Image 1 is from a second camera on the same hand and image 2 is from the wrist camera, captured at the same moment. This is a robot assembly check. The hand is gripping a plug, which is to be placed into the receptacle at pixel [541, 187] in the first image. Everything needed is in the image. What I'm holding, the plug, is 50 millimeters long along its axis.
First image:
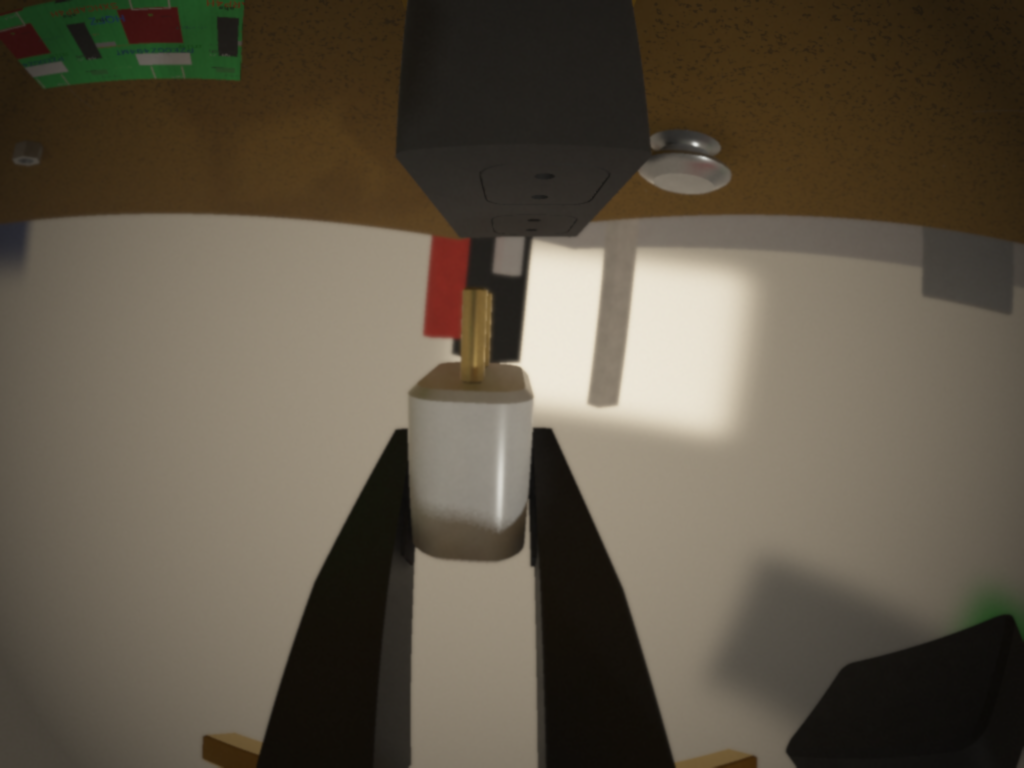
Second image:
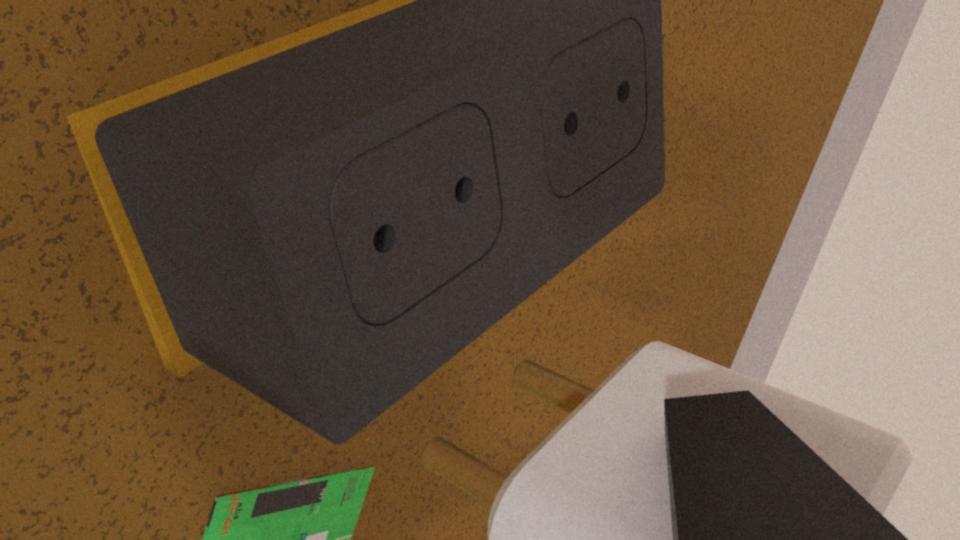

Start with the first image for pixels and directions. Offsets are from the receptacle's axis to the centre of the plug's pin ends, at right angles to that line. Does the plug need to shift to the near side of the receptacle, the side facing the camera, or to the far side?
far
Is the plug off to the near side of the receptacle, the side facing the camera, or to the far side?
near
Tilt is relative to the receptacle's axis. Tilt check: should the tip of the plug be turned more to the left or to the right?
left
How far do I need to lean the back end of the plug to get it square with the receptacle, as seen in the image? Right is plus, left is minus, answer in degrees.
3°
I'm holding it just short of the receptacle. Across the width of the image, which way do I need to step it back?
To the right.
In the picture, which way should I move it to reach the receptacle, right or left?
right
